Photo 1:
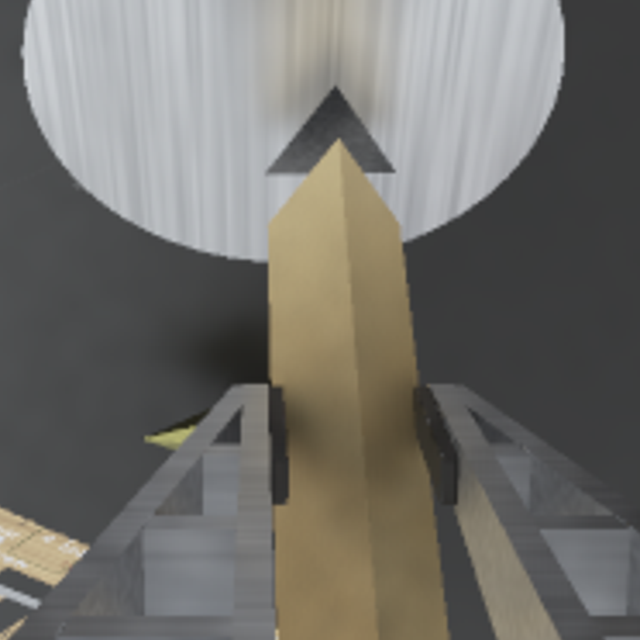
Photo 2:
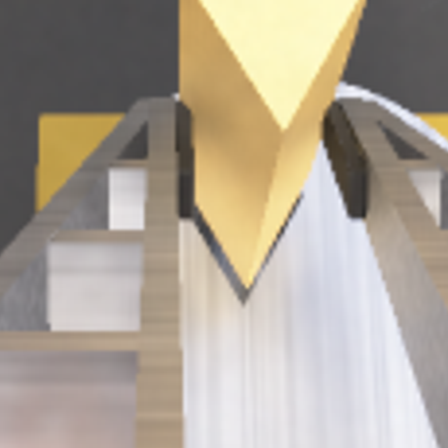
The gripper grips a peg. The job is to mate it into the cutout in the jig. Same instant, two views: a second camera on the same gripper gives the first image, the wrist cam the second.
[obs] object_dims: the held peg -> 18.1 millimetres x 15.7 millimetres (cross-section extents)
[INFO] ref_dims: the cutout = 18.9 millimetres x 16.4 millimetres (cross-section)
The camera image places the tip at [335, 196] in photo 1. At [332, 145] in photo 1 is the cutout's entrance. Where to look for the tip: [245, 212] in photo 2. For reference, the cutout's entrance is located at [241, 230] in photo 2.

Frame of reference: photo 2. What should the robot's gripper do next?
It's lined up and straight, so push it straight in.
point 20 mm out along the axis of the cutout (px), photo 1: [338, 250]
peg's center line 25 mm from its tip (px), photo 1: [345, 342]
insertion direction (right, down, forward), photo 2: [0.00, 0.42, 0.91]
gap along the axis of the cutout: 10.0 mm
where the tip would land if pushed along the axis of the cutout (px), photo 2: [241, 229]
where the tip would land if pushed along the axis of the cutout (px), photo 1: [332, 145]

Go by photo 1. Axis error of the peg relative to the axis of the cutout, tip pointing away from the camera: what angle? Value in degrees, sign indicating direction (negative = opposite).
0
